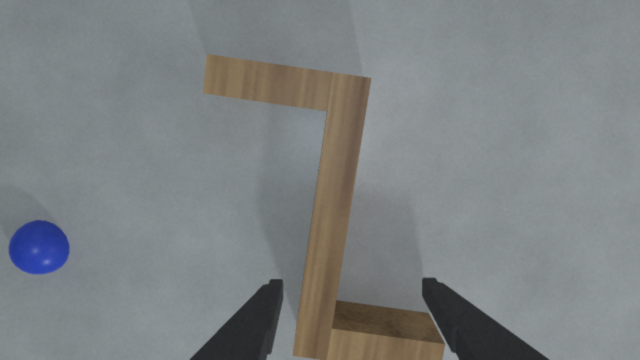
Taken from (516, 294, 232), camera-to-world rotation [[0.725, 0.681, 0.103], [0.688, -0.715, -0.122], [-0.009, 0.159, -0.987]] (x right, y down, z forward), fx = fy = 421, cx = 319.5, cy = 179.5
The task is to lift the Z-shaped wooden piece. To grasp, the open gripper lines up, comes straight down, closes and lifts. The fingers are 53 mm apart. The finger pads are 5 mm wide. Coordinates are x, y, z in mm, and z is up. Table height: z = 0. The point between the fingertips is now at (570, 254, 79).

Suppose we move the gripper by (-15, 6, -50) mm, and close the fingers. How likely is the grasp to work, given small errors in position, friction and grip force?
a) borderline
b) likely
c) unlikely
b

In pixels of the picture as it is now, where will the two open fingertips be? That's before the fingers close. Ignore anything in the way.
(280, 219) and (387, 217)

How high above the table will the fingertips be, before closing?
29 mm

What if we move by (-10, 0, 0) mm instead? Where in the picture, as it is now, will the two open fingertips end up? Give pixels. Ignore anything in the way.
(264, 271) and (403, 269)
